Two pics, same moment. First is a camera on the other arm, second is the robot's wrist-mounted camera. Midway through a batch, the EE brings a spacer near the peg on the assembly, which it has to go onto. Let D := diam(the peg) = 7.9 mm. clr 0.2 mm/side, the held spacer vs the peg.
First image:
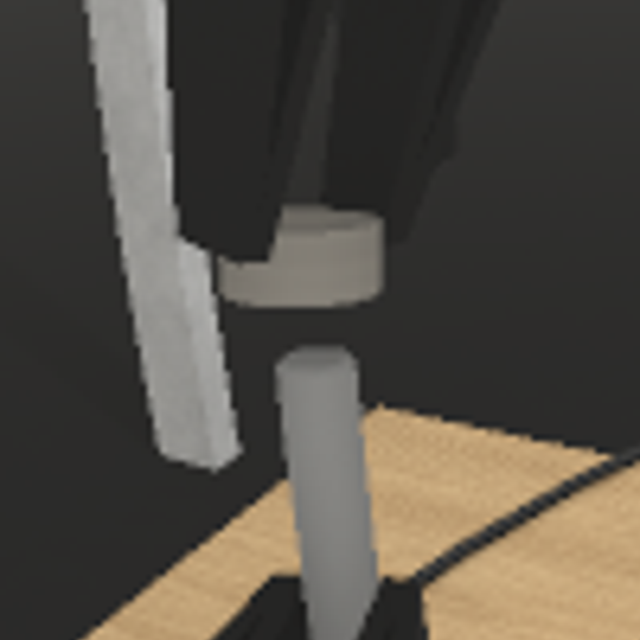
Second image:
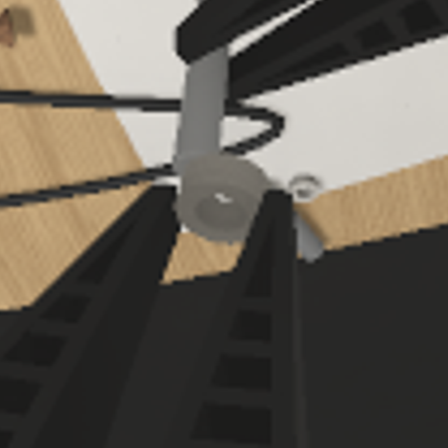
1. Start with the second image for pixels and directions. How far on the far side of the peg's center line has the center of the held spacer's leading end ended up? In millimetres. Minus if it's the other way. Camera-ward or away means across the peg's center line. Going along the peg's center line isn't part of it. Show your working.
The second image: leading end at (227, 183), peg at (194, 170)
The first image: leading end at (300, 292), peg at (315, 357)
Let g be the gap along the axis, d the offset away from the second image's camera, and s the offset to the right in the second image
s ≈ 5.6 mm
In the second image it looks 1.4 mm out along the axis: 0.73 g + 0.69 d - 0.01 s = 1.4
In the first image it looks 6.0 mm out along the axis: 0.96 g + 0.25 d - 0.16 s = 6.0
Solving: g = 9.2 mm, d = -7.6 mm
=> -7.6
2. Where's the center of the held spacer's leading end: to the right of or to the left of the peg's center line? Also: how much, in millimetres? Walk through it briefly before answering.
Leading end at (227, 183), peg at (194, 170)
Gap along the axis ≈ 9.2 mm
Pushed straight on, it lands at (231, 143)
Its miss has a component of 33.4 px right
Scale that way ≈ 5.95 px/mm
Offset = 33.4 / 5.95 = 5.6 mm
=> 5.6 mm right
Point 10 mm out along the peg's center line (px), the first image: (305, 258)
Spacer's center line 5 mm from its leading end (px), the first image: (299, 236)
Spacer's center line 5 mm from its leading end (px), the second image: (222, 207)
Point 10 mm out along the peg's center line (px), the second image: (189, 214)
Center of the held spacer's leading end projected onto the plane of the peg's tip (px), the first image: (310, 389)
